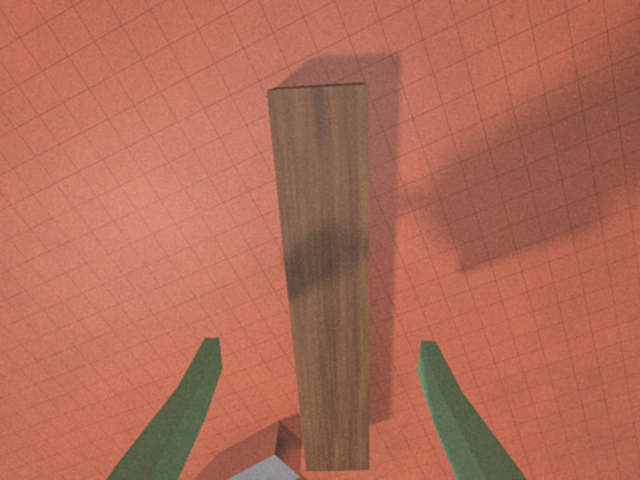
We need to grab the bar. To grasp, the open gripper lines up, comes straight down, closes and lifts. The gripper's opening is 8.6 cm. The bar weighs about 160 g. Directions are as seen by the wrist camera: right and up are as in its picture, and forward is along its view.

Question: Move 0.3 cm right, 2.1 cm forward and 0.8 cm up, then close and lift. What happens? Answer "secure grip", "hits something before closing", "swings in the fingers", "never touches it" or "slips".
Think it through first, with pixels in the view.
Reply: Open fingertips: (237, 324) and (413, 327)
Their height above the table: 3.3 cm
Way in: clear.
Between the pads: nothing. They close 0.3 cm short of it.
Answer: never touches it

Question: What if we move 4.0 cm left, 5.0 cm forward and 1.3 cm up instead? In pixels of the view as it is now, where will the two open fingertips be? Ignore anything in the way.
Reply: (173, 304) and (324, 306)

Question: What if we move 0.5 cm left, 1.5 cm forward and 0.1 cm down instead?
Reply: (218, 345) and (400, 348)

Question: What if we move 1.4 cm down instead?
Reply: (221, 385) and (418, 388)

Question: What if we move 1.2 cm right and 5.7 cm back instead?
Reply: (210, 412) and (511, 416)

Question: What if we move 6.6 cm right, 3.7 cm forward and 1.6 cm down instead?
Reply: (363, 363) and (526, 365)

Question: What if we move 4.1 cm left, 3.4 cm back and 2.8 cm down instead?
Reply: (76, 464) and (325, 468)
